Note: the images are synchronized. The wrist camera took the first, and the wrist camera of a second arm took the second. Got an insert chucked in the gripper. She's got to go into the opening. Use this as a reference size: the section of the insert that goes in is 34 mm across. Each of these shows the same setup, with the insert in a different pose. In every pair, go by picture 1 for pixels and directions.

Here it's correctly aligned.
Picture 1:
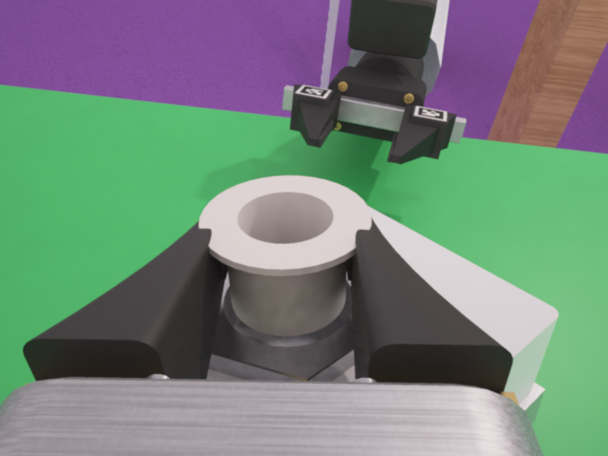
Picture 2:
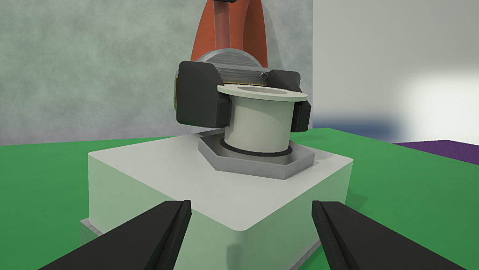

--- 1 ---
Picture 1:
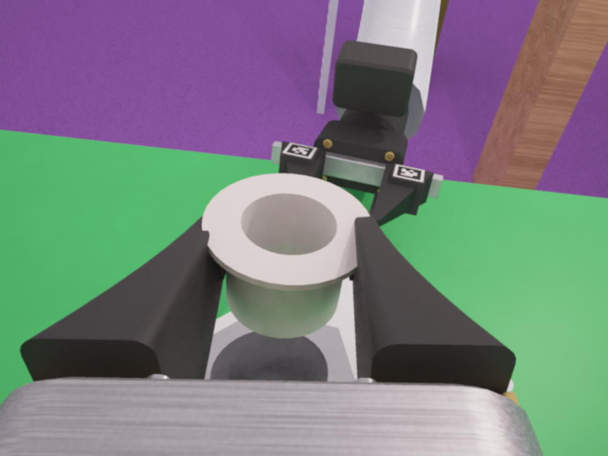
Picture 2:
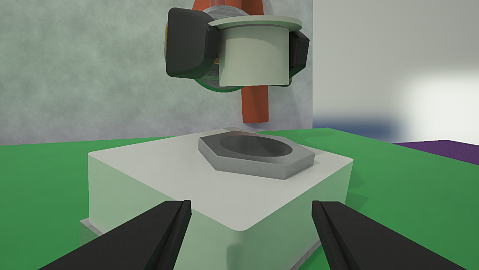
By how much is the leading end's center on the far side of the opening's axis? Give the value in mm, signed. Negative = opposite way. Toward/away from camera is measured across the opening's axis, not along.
2.9
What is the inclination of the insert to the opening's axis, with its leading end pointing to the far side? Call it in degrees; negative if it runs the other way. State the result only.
7
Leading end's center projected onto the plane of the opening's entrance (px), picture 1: (286, 363)
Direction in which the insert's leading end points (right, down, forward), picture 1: [-0.09, 0.76, 0.64]
